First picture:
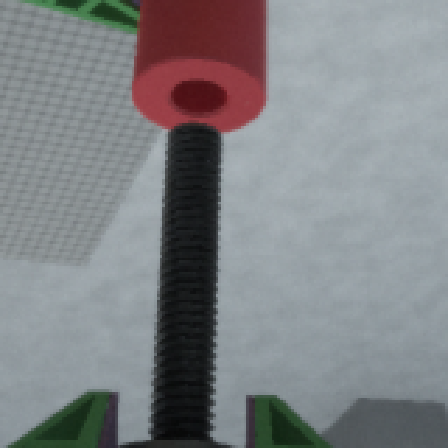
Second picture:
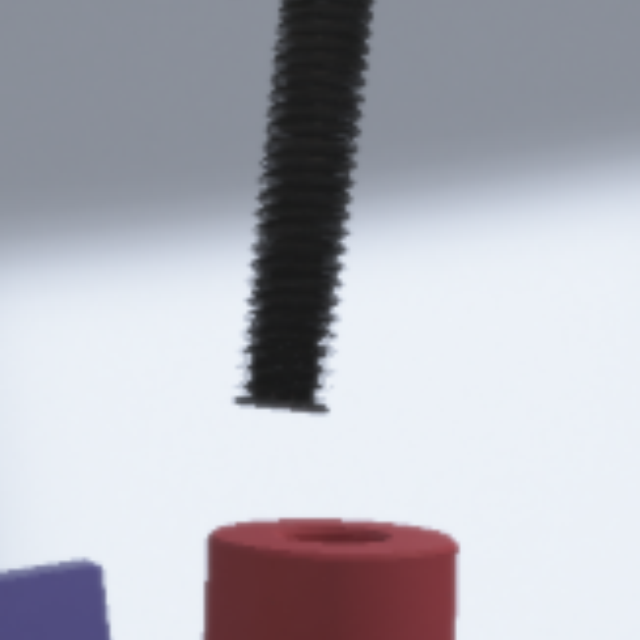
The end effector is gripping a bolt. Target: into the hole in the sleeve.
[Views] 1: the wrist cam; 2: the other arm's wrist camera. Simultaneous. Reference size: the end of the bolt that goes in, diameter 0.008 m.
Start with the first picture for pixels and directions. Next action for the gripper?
Swing the bolt's rear end 6° closer to the camera, pivoting on its leading end. Move the bolt 5.8 mm farther from the camera. Then guide it straight in.
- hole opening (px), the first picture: (198, 99)
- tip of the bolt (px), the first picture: (195, 134)
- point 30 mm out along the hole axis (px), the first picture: (188, 286)
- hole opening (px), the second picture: (333, 534)
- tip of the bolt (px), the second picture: (280, 409)
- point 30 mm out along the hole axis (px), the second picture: (346, 166)
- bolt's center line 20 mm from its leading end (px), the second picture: (309, 161)
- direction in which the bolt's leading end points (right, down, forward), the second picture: [-0.11, 0.99, -0.12]
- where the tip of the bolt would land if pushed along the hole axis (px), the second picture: (276, 539)
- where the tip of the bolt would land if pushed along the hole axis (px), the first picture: (198, 76)

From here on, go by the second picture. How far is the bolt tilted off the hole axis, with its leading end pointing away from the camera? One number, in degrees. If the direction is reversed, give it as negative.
-4

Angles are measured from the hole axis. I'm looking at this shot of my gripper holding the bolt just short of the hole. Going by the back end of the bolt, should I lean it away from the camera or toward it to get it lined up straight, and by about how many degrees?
Toward the camera, 4°

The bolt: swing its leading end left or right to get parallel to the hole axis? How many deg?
4° right

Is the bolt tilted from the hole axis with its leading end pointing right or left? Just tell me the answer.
left
